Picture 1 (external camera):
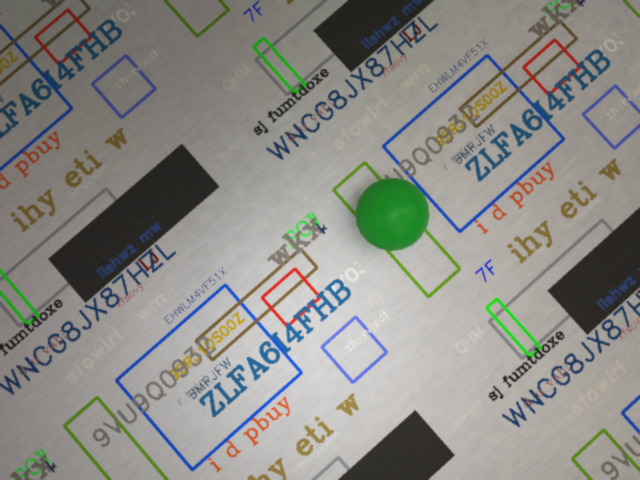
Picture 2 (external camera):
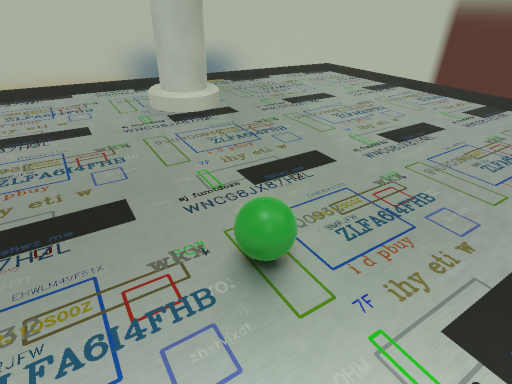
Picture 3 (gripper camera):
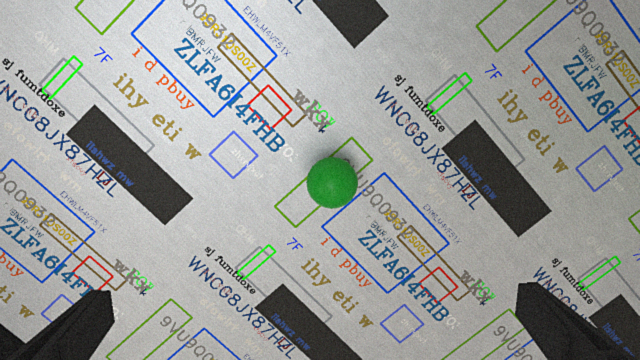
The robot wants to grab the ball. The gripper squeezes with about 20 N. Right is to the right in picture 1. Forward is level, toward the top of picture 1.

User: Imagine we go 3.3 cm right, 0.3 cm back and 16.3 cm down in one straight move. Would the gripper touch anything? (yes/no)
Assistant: no
